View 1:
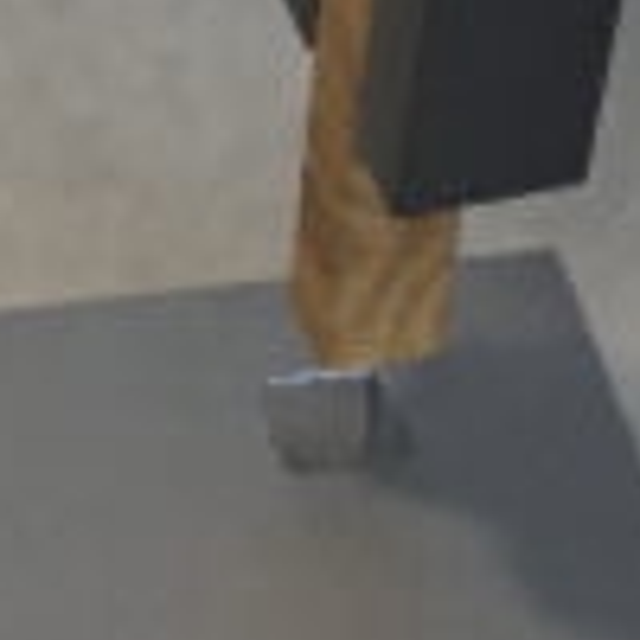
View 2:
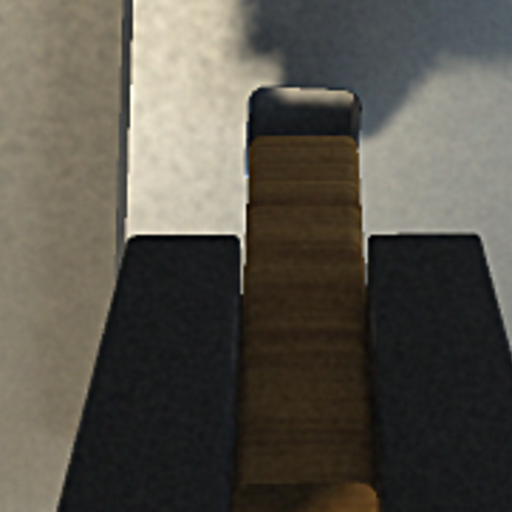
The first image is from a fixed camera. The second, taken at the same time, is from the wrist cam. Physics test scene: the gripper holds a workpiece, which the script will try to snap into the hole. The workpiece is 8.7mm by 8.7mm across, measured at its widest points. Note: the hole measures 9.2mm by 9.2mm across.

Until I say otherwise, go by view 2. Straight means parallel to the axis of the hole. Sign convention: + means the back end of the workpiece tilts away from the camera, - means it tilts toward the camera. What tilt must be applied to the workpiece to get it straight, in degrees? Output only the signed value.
-3
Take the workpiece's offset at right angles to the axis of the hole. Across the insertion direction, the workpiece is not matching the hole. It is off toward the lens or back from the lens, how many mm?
Toward the lens, 0.9 mm.
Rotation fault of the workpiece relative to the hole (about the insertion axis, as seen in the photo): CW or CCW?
CCW
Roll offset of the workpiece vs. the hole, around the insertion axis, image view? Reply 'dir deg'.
ccw 4
